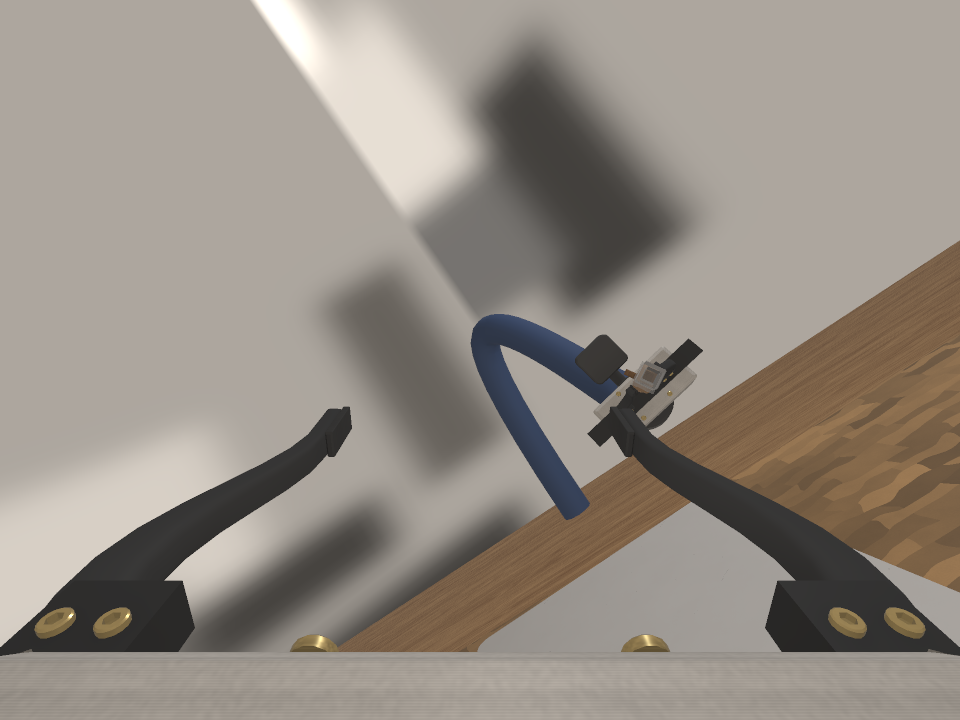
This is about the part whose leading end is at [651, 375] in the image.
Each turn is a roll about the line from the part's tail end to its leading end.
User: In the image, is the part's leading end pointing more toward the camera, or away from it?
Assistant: Toward
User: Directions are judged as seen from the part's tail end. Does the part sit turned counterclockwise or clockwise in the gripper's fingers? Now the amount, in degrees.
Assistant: Clockwise, 18.8°
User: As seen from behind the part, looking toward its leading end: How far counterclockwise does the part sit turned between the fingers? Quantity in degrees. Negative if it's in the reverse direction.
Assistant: -18.8
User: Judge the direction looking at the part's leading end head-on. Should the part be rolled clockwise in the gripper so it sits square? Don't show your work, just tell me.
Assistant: Yes
